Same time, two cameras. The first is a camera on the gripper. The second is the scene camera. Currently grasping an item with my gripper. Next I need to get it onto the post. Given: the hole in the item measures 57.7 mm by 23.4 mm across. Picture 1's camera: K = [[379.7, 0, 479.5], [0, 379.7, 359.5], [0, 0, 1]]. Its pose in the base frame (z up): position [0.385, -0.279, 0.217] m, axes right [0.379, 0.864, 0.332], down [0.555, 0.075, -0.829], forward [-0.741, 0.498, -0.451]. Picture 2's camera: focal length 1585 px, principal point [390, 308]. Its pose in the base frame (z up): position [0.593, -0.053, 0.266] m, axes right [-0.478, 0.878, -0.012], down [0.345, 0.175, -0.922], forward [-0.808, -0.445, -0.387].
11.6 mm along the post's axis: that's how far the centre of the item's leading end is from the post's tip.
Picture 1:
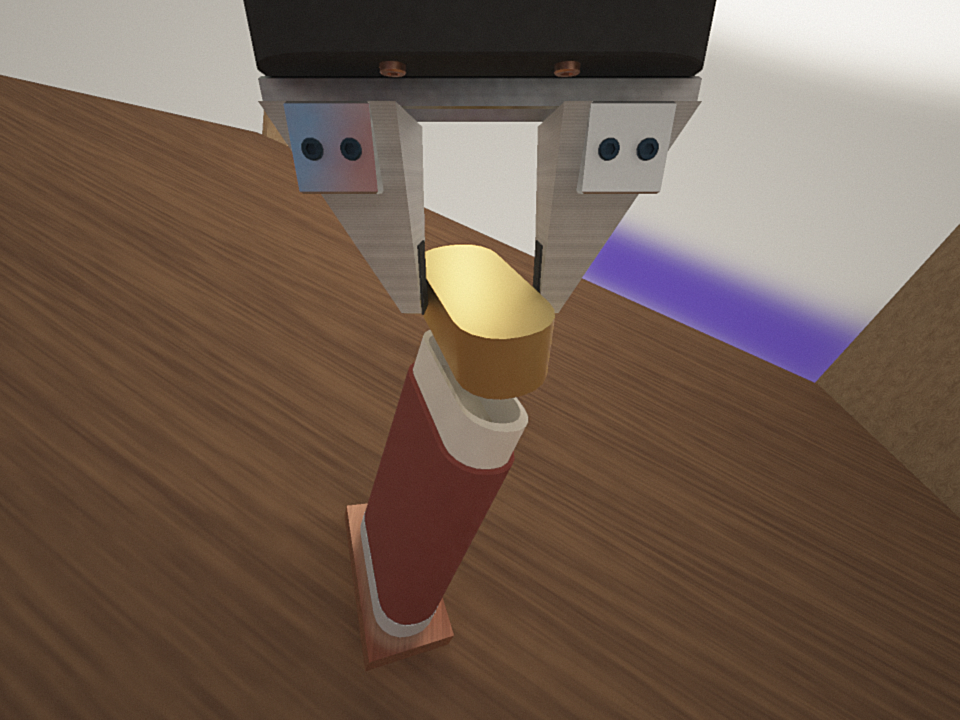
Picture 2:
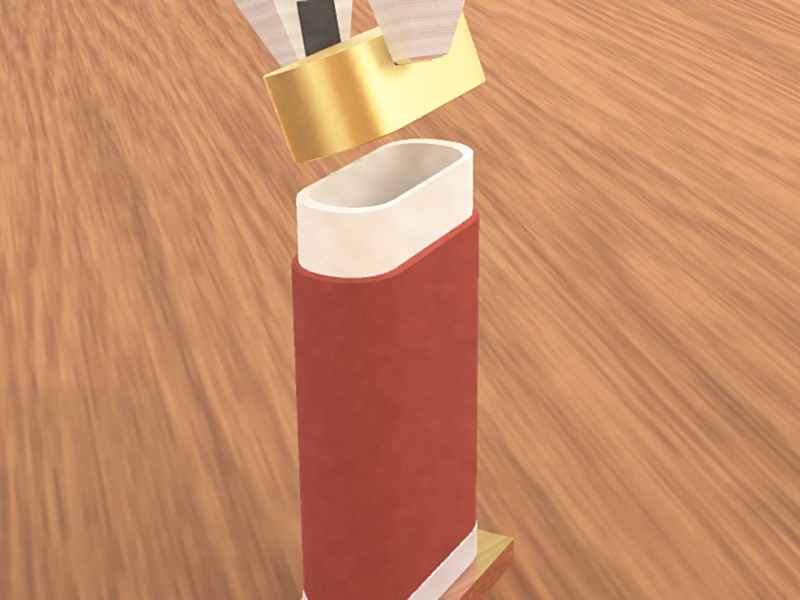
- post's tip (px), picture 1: [471, 372]
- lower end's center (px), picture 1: [478, 337]
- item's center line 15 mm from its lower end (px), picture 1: [478, 295]
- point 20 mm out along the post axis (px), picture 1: [491, 319]
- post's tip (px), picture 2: [388, 173]
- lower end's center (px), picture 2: [393, 119]
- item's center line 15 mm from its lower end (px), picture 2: [371, 56]
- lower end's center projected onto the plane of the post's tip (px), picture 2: [394, 169]
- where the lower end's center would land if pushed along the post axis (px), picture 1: [466, 366]

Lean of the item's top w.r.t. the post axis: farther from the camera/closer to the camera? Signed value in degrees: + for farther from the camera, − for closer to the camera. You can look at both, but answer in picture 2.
10

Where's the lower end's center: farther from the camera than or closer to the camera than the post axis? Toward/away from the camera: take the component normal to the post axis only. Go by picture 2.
farther

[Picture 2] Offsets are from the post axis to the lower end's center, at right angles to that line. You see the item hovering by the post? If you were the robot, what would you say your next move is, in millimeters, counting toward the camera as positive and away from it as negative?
+3.1 mm

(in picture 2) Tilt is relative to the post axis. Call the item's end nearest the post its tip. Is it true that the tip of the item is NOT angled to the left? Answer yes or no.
yes

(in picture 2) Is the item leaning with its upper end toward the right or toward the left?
Its upper end is leaning toward the left.

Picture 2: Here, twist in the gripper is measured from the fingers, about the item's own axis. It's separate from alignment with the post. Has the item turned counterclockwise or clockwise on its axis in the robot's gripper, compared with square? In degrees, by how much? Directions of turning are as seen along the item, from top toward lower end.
counterclockwise, 21°

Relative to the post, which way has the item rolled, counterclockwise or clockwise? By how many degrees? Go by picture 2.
clockwise, 1°

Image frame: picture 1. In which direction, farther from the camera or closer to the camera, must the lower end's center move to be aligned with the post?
closer

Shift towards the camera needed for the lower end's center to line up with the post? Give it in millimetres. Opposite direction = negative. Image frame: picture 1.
2.7
